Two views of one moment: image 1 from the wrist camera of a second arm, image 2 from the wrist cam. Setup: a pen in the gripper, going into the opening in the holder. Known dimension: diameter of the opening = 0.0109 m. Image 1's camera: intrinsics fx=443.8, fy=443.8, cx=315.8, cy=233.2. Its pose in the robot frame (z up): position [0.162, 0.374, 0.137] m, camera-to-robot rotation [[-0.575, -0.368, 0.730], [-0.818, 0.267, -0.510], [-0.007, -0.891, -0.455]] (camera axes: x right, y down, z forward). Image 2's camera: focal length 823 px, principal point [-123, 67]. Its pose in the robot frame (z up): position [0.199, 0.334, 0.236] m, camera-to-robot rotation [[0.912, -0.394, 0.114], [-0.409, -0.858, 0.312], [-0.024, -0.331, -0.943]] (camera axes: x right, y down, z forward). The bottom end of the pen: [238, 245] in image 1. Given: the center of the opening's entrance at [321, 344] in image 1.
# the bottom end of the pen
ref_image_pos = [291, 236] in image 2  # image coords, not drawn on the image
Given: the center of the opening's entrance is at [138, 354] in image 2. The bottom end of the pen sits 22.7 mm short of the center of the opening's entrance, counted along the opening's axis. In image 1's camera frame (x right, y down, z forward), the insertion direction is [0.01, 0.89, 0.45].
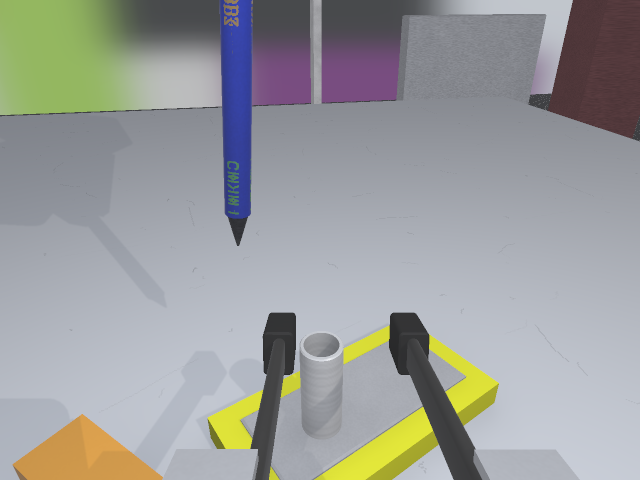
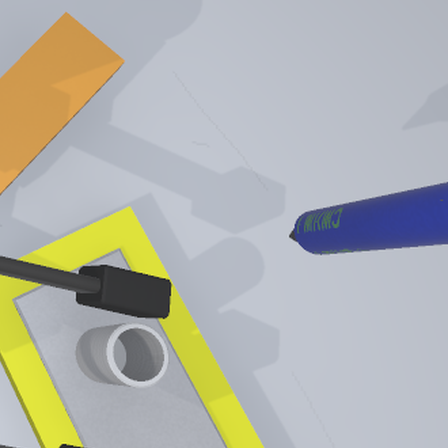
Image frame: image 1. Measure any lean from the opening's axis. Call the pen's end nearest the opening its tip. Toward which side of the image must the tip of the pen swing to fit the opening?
Right
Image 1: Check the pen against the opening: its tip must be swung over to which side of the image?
Right
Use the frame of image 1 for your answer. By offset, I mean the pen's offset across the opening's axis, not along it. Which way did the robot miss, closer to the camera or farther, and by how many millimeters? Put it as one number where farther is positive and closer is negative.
+24 mm
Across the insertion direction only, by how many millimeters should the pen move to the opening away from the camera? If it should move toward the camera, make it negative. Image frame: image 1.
-24 mm
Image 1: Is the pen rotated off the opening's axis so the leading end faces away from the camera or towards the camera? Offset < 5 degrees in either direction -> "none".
none
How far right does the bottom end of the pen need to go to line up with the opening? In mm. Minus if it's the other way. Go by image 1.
24
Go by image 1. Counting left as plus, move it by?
-24 mm
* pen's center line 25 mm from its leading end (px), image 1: [237, 172]
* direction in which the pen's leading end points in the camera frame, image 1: [-0.08, 0.87, 0.49]
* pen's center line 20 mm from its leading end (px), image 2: [337, 229]
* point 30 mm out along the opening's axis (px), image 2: [183, 354]
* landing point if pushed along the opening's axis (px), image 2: [245, 250]
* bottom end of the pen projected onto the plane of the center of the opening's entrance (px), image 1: [243, 303]
